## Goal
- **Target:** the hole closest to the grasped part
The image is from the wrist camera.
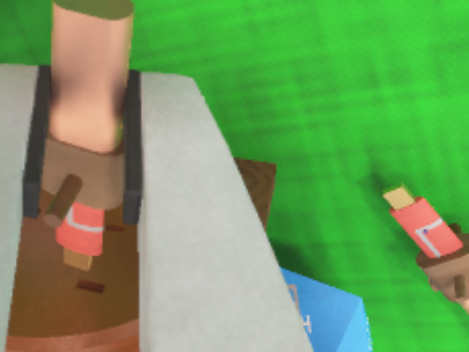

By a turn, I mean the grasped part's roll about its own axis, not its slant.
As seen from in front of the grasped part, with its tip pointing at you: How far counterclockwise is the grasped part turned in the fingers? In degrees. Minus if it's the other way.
19

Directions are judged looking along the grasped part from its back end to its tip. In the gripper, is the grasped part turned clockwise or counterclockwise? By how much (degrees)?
19° clockwise

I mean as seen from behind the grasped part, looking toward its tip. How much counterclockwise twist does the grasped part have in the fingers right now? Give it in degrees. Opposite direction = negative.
-19

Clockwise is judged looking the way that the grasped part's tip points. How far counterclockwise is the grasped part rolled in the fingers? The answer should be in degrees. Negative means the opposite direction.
-19
